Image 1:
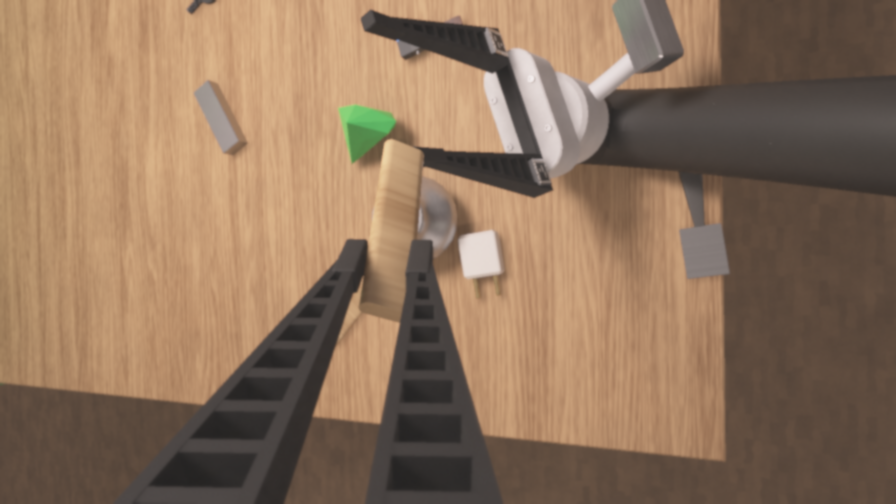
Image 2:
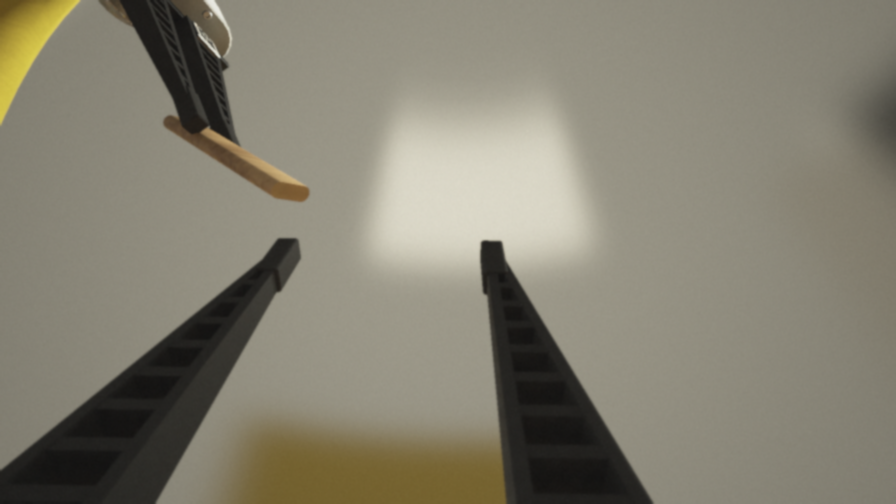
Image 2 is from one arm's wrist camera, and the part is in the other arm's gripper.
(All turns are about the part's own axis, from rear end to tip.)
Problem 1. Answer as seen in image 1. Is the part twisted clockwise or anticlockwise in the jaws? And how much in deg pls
Clockwise, 26°
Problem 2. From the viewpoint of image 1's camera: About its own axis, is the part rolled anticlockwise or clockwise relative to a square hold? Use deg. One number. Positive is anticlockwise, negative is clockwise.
-26
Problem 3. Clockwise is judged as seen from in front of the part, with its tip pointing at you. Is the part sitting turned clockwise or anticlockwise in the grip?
Anticlockwise
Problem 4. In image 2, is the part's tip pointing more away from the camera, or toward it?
Toward
